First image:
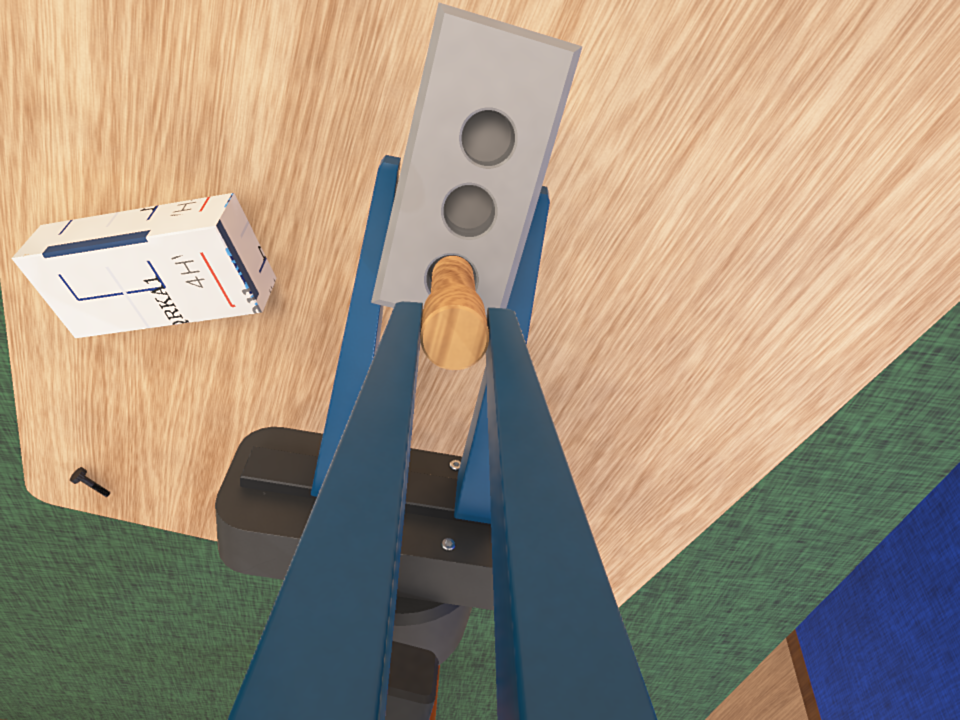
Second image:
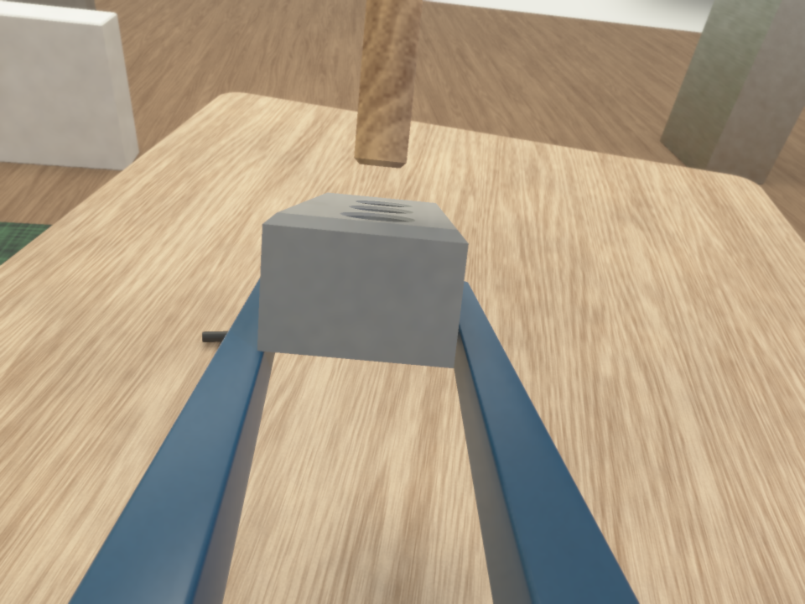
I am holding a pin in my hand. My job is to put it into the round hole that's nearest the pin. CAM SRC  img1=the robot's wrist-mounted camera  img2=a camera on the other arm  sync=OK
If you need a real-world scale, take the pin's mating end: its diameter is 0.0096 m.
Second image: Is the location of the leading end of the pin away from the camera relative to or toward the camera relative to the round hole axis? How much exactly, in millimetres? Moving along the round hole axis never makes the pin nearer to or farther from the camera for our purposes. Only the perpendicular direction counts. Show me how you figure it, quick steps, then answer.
The second image: tip at (379, 166), round hole at (377, 216)
The first image: tip at (452, 275), round hole at (451, 280)
Let g be the gap along the axis, d the offset away from the second image's camera, and s the offset to the right in the second image
s ≈ -0.4 mm
In the second image it looks 9.1 mm out along the axis: 1.0 g + 0.09 d = 9.1
In the first image it looks -1.2 mm out along the axis: 0.24 g - 0.95 d + 0.2 s = -1.2
Solving: g = 8.8 mm, d = 3.4 mm
Answer: away, 3.4 mm
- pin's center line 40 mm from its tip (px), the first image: (454, 327)
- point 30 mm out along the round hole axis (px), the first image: (451, 315)
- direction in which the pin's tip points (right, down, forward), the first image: [-0.05, -0.35, 0.93]
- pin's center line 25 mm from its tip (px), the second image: (393, 17)
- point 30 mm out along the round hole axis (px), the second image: (392, 37)
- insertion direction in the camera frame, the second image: [-0.10, 0.97, 0.23]
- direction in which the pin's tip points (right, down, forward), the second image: [-0.10, 0.97, 0.23]
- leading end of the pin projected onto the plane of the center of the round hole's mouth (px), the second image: (375, 214)
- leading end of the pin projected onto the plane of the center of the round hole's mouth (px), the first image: (452, 266)

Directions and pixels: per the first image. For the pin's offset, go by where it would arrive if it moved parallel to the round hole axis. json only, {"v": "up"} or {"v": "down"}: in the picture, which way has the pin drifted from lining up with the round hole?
{"v": "up"}
